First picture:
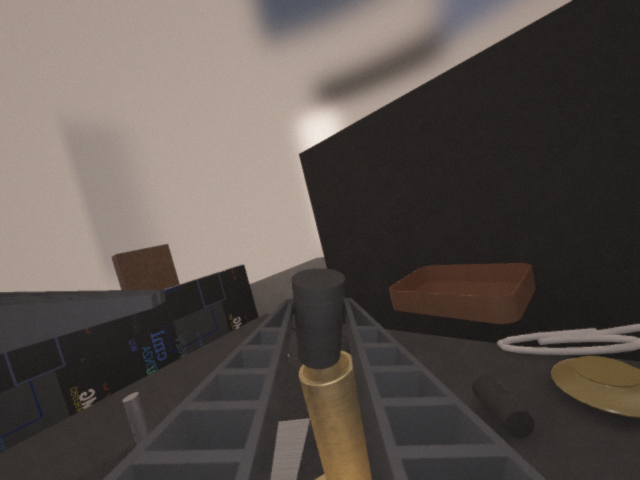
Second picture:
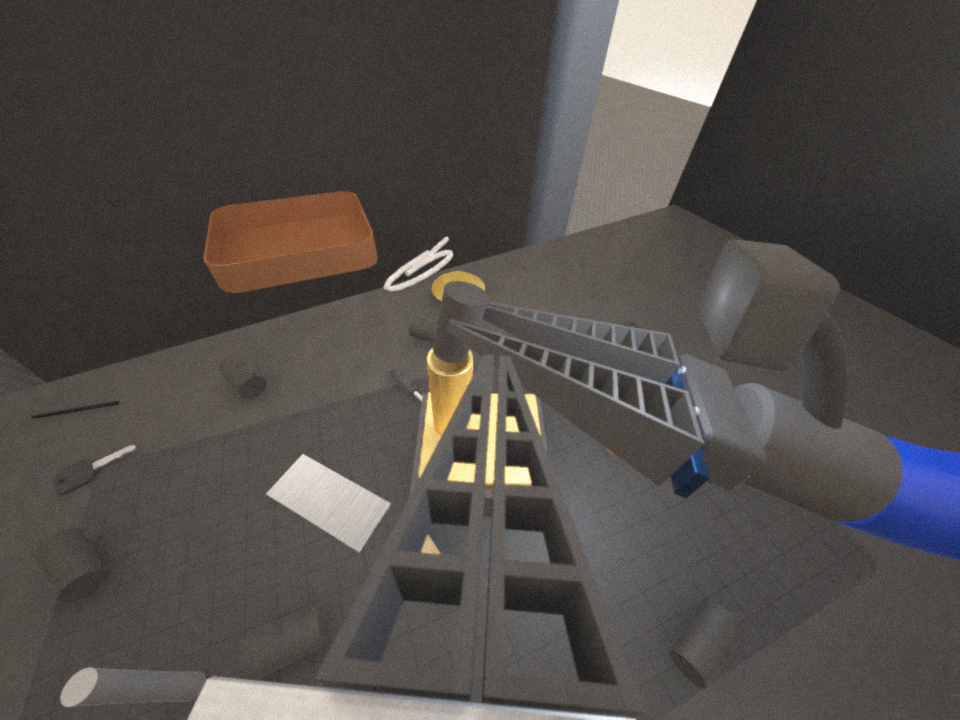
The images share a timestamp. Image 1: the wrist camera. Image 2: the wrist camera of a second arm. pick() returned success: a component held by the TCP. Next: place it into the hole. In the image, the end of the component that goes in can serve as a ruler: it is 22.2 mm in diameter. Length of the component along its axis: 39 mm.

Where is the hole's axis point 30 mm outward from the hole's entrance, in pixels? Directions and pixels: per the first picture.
(310, 306)

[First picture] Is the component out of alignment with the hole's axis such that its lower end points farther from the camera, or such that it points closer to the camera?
Farther

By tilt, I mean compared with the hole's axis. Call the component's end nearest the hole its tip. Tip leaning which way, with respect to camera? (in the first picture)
Away from the camera.

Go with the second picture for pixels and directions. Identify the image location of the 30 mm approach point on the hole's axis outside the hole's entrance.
(448, 319)

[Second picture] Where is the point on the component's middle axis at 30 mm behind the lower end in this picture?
(462, 307)

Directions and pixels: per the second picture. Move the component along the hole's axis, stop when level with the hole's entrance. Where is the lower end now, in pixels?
(450, 359)

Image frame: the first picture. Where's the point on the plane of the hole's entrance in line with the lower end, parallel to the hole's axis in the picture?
(322, 367)

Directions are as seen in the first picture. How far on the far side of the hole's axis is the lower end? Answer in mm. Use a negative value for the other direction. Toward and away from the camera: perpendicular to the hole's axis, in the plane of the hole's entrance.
-1

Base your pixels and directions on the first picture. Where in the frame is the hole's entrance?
(325, 365)

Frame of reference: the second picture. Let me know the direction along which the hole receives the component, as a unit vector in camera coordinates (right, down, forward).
[-0.04, 0.67, 0.74]

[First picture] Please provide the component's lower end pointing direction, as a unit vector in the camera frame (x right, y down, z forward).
[0.01, 0.97, 0.24]

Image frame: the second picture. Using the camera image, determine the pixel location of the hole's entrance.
(450, 357)

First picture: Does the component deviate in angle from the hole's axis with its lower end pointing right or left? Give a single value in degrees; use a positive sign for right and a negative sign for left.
-12

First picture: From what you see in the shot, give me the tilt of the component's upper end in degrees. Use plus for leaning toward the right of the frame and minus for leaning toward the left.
12°

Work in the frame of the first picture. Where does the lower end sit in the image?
(319, 353)

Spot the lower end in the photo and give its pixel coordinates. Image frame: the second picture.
(450, 351)

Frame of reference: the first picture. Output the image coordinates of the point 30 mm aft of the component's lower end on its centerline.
(318, 296)
